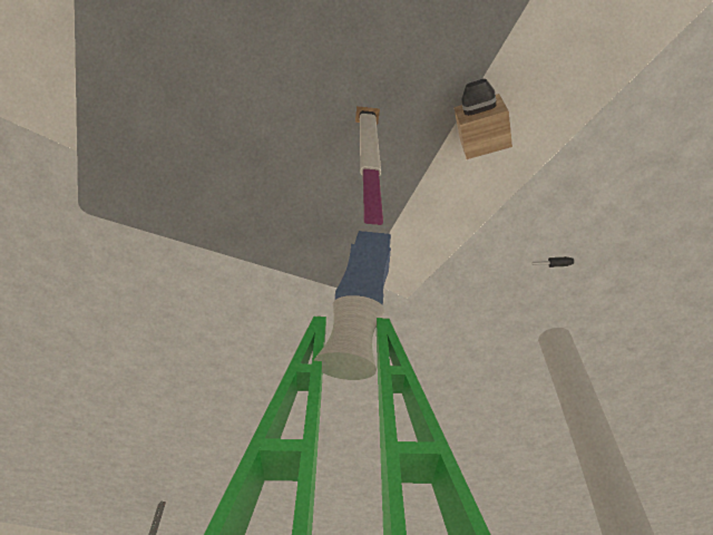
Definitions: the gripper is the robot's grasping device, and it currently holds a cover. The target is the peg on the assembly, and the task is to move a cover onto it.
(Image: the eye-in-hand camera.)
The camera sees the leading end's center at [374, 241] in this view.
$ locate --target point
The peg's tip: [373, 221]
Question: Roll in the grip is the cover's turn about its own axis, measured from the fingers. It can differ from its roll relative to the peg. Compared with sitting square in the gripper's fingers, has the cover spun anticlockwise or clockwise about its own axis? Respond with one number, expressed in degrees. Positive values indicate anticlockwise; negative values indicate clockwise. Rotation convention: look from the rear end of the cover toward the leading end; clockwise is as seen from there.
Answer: -1
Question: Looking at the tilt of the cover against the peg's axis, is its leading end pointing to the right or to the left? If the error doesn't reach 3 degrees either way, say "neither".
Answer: right
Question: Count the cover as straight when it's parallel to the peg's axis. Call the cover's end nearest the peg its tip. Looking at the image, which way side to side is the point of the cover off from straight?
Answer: Right
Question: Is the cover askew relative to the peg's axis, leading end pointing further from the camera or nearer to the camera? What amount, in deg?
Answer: further, 10 degrees
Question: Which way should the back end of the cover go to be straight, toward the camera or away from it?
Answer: Away from the camera, by 10°.
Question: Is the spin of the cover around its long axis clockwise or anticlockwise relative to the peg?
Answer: anticlockwise
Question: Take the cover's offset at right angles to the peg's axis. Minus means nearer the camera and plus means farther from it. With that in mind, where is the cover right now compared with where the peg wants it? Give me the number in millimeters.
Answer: +4 mm
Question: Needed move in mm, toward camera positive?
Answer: 4 mm
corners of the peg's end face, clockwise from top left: [364, 217], [383, 219], [382, 225], [363, 223]
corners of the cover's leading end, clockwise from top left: [358, 230], [391, 233], [389, 252], [357, 248]
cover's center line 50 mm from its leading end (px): [361, 293]
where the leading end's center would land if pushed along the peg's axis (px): [373, 227]
